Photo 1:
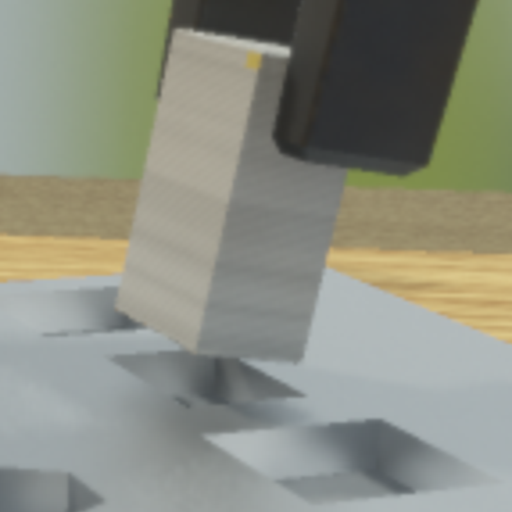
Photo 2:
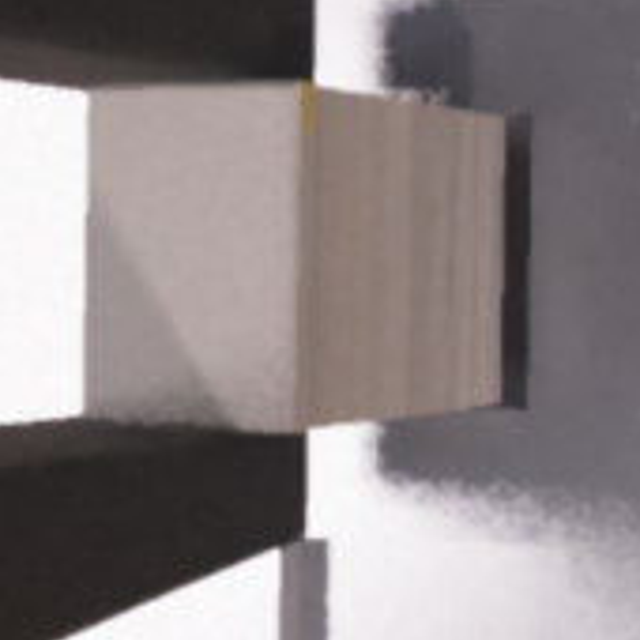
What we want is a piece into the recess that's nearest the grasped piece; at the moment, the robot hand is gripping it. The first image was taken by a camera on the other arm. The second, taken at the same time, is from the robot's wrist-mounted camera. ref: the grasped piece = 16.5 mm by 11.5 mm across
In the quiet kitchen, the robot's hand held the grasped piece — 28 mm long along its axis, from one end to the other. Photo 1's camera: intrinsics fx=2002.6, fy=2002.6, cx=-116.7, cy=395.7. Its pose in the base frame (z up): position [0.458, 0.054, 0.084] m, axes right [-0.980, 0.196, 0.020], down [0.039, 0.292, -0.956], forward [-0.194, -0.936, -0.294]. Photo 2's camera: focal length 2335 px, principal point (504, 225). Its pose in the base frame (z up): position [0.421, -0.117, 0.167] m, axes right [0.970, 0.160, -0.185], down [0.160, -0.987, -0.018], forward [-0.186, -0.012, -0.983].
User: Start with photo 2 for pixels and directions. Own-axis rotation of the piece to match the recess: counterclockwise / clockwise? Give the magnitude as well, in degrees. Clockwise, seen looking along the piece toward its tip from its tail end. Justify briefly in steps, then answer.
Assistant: Across its tip, its midline runs from (409, 399) to (414, 118)
Matched to the recess, that would run from (409, 399) to (414, 118)
So it's rolled about 0°
Final answer: 0°
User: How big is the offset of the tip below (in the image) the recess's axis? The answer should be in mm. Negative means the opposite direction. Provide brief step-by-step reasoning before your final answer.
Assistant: Tip at (412, 258), recess at (425, 260)
Gap along the axis ≈ 3.8 mm
Pushed straight in, it lands at (426, 259)
Its miss has a component of 0.9 px up in the image
Scale that way ≈ 16.6 px/mm
Offset = 0.9 / 16.6 = 0.1 mm
Final answer: -0.1
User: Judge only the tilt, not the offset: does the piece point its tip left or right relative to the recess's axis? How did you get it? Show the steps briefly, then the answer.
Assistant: Tip at (412, 258)
20 mm back along its center line: (259, 256)
If it were straight, that would be at (322, 257)
The difference has a component of 64.9 px left
At about 19.16 px/mm, that's 64.9 / 19.16 = 3.4 mm
Its tail end leans asin(3.4 / 20) = 10° that way, so its tip points right
Final answer: right
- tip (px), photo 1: (205, 337)
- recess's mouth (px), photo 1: (202, 375)
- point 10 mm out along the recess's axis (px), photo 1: (209, 274)
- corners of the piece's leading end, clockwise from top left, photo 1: (114, 310), (215, 321), (301, 365), (194, 354)
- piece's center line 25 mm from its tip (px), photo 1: (263, 78)
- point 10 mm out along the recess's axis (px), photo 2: (386, 259)
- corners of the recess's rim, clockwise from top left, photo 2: (326, 113), (532, 114), (527, 409), (321, 403)
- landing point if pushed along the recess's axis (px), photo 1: (202, 375)
